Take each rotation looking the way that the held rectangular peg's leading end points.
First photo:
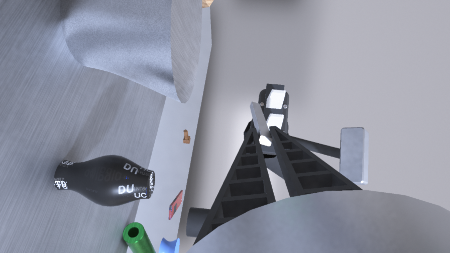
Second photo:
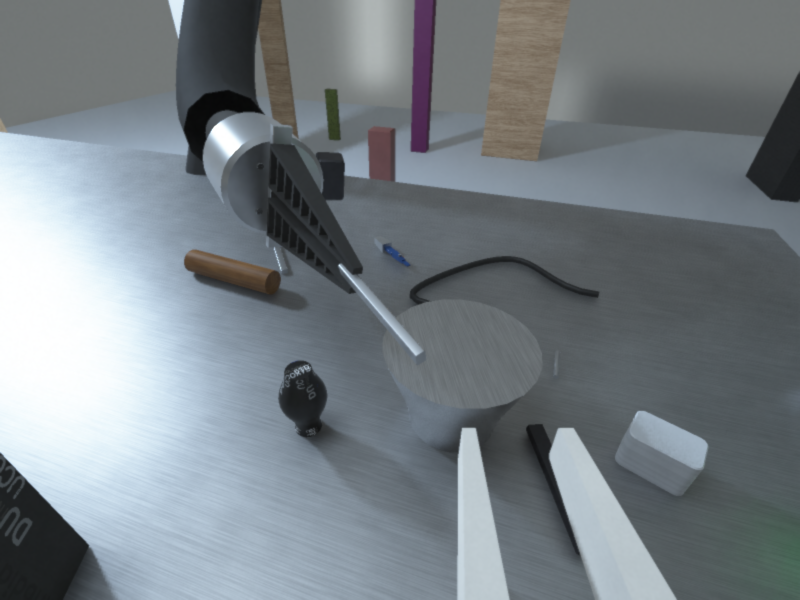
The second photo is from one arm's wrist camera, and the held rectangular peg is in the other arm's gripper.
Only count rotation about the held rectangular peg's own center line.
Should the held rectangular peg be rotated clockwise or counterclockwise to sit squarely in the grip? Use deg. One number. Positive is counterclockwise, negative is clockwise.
23
